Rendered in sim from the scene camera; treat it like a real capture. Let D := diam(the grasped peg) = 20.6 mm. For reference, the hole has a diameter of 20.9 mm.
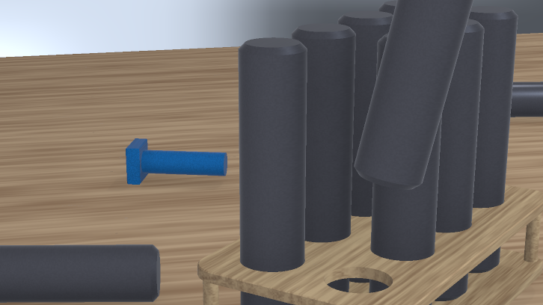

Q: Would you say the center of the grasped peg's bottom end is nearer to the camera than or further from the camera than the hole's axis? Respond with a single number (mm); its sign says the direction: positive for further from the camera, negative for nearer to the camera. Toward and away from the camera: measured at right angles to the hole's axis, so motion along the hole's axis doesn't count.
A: 2

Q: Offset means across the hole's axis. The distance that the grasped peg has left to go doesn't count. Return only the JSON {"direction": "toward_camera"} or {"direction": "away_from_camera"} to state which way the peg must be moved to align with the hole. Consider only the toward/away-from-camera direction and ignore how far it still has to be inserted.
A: {"direction": "toward_camera"}

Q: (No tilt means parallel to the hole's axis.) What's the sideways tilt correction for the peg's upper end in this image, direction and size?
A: Left, 12.6°

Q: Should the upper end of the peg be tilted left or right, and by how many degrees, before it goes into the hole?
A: Left, 12.6 degrees

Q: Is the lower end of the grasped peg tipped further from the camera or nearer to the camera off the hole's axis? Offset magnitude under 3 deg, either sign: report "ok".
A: Nearer

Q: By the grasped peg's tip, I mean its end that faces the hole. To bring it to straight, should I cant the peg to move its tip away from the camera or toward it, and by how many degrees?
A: Tip away from the camera, 4.6°

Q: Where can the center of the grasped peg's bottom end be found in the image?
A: (386, 180)

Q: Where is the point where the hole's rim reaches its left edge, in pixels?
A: (323, 278)

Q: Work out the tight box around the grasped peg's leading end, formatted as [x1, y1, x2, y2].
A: [359, 171, 413, 189]

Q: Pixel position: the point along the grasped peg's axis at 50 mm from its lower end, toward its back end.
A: (431, 13)

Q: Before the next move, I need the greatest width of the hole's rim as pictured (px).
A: 69 px

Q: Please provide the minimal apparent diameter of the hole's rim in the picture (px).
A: 26 px

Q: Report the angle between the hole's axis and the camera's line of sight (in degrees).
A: 67.5 deg

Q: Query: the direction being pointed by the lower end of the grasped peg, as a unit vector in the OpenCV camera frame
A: [-0.21, 0.94, 0.28]

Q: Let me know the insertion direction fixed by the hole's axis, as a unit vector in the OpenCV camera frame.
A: [0.01, 0.94, 0.33]

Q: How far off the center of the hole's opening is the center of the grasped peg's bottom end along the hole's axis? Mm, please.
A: 31 mm

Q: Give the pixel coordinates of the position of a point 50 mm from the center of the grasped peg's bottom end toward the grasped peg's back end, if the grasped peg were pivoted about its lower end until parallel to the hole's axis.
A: (392, 10)

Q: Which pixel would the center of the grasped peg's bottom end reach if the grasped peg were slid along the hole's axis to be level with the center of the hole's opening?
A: (382, 278)

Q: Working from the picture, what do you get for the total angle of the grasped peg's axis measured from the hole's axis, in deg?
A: 13.4 deg
